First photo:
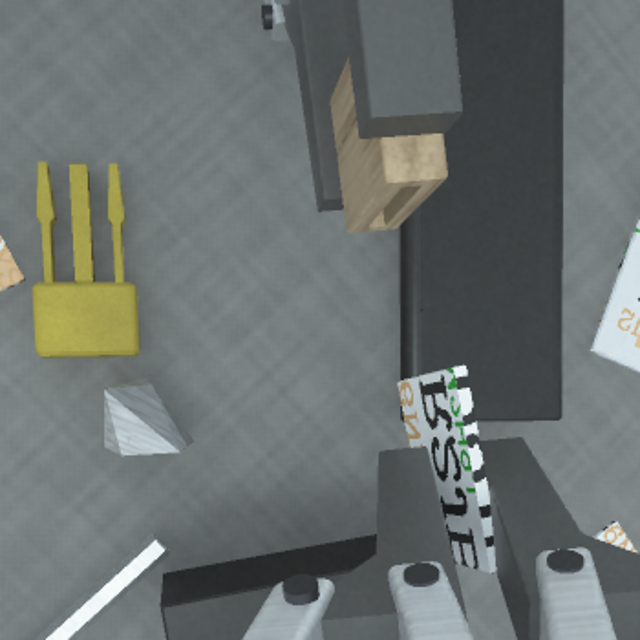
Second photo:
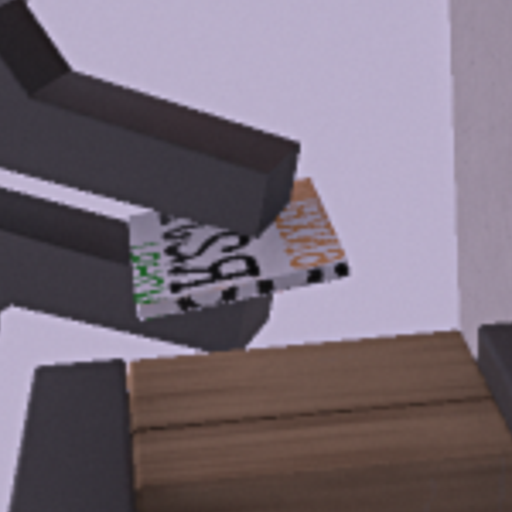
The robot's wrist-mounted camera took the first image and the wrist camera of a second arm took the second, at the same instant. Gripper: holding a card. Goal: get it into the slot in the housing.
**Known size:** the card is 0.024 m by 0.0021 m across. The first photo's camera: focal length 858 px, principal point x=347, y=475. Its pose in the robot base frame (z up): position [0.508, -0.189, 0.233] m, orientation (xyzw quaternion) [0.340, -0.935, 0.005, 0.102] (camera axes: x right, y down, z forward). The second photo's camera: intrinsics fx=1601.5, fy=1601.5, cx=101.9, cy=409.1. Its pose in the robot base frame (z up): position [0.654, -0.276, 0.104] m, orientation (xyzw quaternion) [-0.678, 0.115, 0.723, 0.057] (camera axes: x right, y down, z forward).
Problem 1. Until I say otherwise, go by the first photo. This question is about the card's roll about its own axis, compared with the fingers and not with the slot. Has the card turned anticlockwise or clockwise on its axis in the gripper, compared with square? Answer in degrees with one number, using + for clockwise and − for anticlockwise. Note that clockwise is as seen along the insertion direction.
19

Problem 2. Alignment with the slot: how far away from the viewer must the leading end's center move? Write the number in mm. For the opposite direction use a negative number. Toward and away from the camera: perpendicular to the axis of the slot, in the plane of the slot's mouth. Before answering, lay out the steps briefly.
The first photo: leading end at x=428, y=373, slot at x=392, y=208
The second photo: leading end at x=243, y=290, slot at x=295, y=388
Let g be the gap along the axis, d the offset away from the first photo's camera, and s the offset to the right in the first photo
s ≈ 2.5 mm
In the first photo it looks 26.5 mm out along the axis: 0.97 g + 0.23 d = 26.5
In the second photo it looks -2.8 mm across the axis (right is positive): 0.89 d - 0.45 s = -2.8
Solving: g = 27.8 mm, d = -1.9 mm
Answer: 1.9

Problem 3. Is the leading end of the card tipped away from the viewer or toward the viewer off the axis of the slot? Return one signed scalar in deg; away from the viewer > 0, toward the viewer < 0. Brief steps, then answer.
If it were straight, the card would be seen about 88° from end-on
It's seen about 89° from end-on
Its rear end leans 89 - 88 = 1° away from the viewer, so its leading end points toward the viewer
Answer: -1

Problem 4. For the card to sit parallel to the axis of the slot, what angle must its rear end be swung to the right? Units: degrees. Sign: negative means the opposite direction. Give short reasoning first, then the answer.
Leading end at x=428, y=373
30 mm back along its center line: x=461, y=551
If it were straight, that would be at x=451, y=553
The difference has a component of 10.6 px to the right
At about 6.05 px/mm, that's 10.6 / 6.05 = 1.8 mm
Its rear end leans asin(1.8 / 30) = 3° that way, so its leading end points to the left
Answer: -3

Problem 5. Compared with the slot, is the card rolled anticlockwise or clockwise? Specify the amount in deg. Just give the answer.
Clockwise, 7 deg

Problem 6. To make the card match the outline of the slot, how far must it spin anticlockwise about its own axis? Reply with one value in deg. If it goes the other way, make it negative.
7
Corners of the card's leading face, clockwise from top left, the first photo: x=397, y=381, x=453, y=367, x=465, y=364, x=408, y=379
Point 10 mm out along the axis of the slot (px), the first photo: x=400, y=269
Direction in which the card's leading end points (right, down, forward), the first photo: [-0.19, -0.98, -0.07]
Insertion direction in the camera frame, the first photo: [-0.13, -0.99, -0.06]
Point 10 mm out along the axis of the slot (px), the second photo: x=283, y=342
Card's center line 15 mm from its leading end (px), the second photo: x=231, y=246
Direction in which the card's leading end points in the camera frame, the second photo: [0.01, 0.42, -0.91]
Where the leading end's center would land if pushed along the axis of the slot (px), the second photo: x=270, y=408
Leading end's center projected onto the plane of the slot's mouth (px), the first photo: x=407, y=203

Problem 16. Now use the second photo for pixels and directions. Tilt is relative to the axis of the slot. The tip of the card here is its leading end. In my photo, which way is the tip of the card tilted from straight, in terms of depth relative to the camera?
Toward the camera

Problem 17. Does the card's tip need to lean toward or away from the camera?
It needs to lean away from the camera.
